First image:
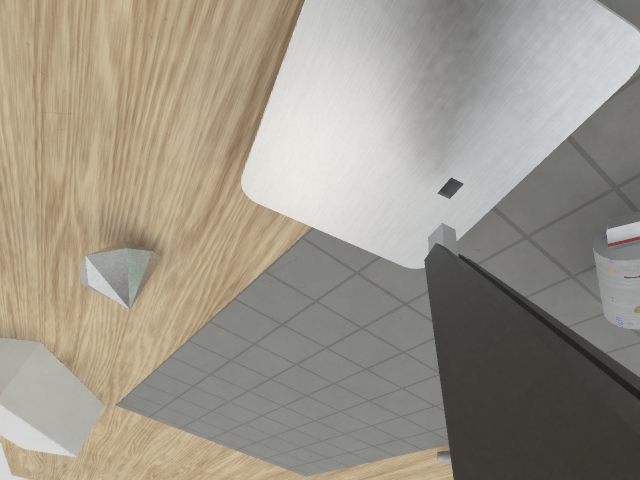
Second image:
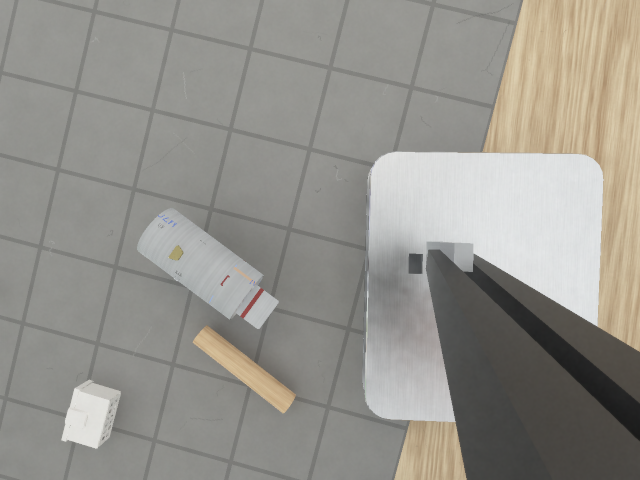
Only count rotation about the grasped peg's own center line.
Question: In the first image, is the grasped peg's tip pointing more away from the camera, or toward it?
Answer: Away
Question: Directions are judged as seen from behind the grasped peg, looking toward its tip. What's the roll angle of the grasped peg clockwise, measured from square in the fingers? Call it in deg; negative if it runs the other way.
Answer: 0
